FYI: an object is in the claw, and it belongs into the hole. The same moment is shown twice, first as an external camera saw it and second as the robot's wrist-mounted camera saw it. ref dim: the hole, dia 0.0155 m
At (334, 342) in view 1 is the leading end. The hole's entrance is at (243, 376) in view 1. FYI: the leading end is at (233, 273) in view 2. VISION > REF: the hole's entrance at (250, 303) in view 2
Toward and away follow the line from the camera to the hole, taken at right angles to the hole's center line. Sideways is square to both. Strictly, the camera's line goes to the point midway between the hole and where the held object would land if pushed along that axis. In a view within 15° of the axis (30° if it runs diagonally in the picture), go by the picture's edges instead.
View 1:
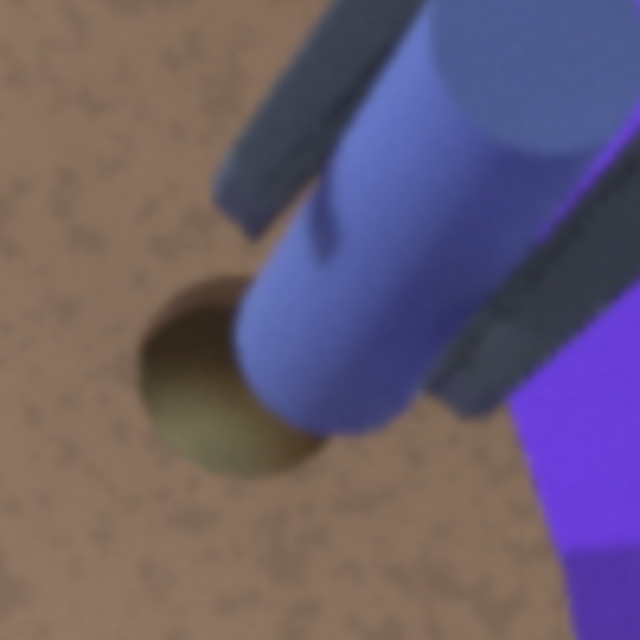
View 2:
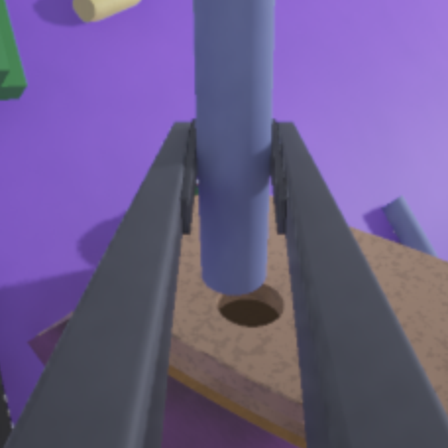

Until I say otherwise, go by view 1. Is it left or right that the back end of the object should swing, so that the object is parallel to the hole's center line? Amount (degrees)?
3.1° left
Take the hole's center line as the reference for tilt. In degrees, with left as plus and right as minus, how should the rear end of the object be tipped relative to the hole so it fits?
+3.1°
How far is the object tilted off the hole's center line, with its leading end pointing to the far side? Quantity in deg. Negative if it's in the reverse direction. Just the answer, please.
0.7
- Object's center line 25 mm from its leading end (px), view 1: (411, 231)
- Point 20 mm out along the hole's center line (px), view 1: (284, 282)
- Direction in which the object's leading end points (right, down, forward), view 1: [-0.32, 0.16, 0.93]
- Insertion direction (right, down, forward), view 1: [-0.28, 0.20, 0.94]
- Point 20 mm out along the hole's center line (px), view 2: (257, 234)
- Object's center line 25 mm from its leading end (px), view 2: (233, 174)
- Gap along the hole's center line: 11.0 mm
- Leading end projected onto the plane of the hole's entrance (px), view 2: (230, 309)
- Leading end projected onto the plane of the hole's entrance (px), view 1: (310, 392)
